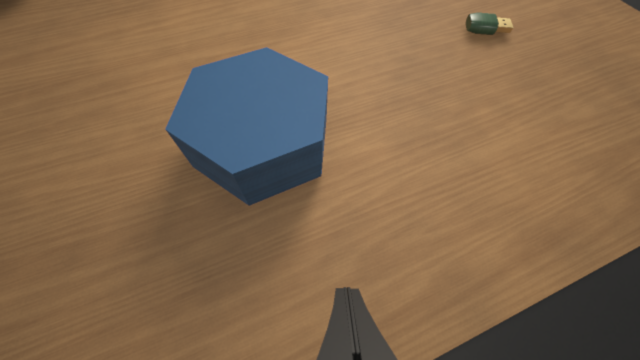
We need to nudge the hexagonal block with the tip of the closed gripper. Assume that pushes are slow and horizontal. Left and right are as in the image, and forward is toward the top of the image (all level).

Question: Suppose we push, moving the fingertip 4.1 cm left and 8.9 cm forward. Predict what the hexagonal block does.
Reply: It slides along with almost no turn.

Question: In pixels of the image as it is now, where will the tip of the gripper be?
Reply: (258, 113)

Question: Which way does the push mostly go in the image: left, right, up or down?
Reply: up
